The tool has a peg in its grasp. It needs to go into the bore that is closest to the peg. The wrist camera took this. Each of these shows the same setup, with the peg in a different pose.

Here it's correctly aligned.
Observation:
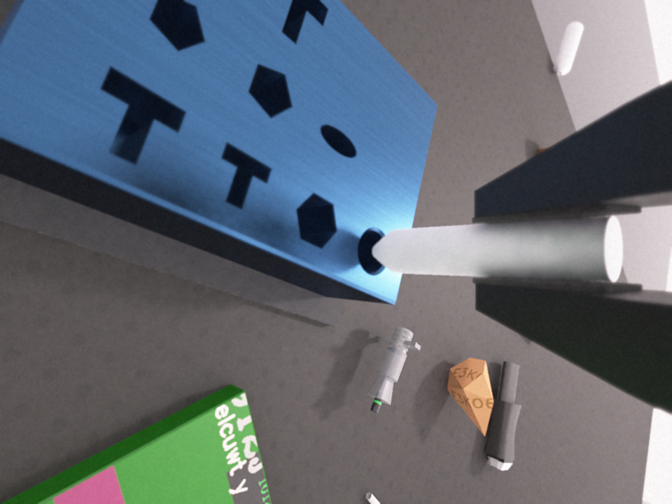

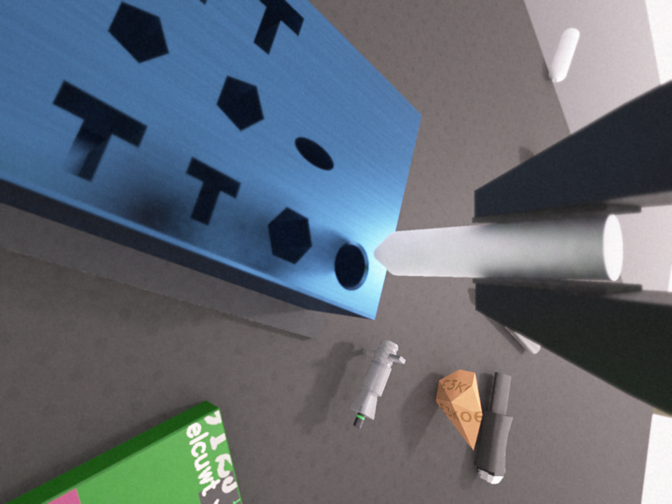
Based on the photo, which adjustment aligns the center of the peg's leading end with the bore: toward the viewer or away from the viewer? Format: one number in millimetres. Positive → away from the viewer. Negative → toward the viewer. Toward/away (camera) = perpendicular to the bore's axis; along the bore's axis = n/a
-8.8
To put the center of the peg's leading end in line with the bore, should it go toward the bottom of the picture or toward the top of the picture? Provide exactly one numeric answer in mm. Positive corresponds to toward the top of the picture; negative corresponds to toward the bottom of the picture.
-4.3
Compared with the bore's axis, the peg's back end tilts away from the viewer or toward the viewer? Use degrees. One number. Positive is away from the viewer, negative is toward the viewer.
-1
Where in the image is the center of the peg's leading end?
[377, 253]

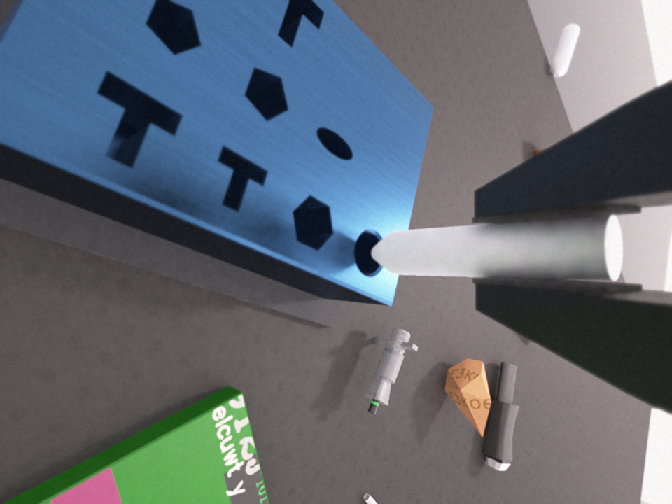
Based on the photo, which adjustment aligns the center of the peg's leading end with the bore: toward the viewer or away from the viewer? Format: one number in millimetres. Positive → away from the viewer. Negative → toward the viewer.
0.0
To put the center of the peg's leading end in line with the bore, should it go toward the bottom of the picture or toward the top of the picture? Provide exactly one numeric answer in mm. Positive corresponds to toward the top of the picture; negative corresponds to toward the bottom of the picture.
0.0
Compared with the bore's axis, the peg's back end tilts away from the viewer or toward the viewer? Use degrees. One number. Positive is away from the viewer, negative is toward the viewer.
0
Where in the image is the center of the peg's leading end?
[375, 253]
